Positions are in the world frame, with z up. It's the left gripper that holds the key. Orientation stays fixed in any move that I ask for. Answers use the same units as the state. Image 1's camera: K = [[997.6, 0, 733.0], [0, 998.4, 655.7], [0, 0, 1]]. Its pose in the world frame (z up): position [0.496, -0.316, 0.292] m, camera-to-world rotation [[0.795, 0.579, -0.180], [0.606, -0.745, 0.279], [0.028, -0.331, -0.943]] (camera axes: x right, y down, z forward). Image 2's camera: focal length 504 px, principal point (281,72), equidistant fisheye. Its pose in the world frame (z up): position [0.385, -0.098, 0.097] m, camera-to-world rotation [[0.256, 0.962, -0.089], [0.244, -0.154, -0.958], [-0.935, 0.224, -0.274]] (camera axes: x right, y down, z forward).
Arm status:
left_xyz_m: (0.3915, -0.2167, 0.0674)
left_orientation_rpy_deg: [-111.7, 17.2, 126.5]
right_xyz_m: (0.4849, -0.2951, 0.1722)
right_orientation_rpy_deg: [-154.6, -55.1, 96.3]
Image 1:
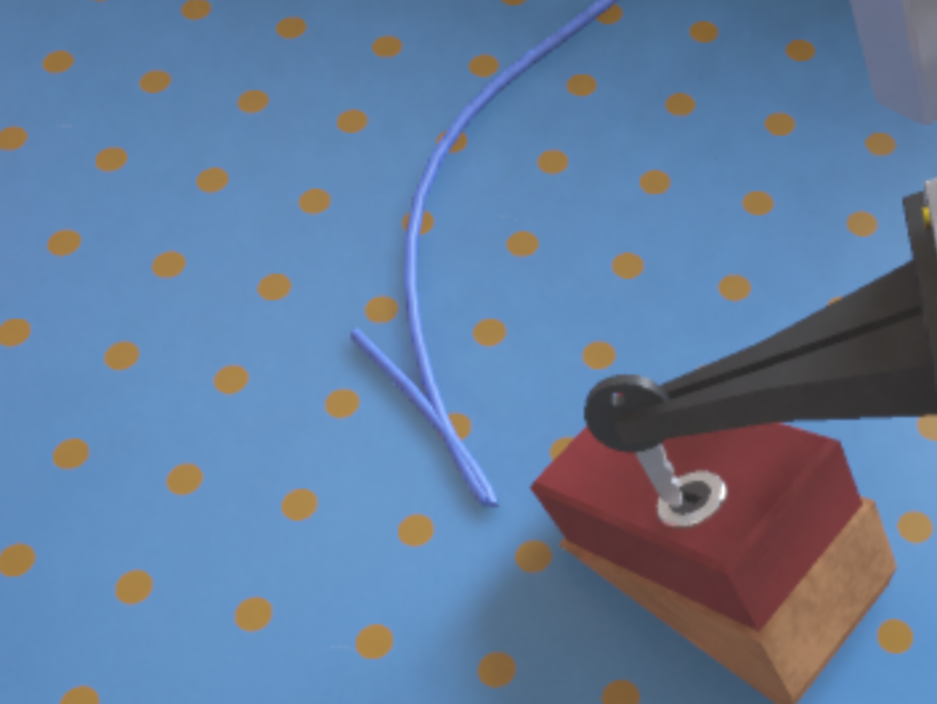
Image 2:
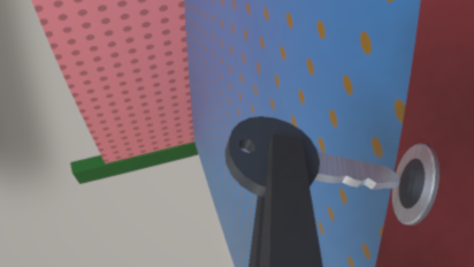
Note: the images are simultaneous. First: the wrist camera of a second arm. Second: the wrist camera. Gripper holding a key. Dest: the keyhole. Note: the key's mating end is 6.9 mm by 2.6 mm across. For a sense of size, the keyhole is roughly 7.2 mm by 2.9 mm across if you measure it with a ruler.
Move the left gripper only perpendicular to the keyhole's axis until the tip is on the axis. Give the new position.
(0.3914, -0.2128, 0.0673)
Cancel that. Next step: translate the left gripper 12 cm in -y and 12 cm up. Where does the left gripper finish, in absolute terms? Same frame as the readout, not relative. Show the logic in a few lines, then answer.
Now at (0.3915, -0.2167, 0.0674)
Move by (0.0000, -0.1200, 0.1200)
x: 0.3915 + 0.0000 = 0.3915
y: -0.2167 - 0.1200 = -0.3367
z: 0.0674 + 0.1200 = 0.1874
Answer: (0.3915, -0.3367, 0.1874)
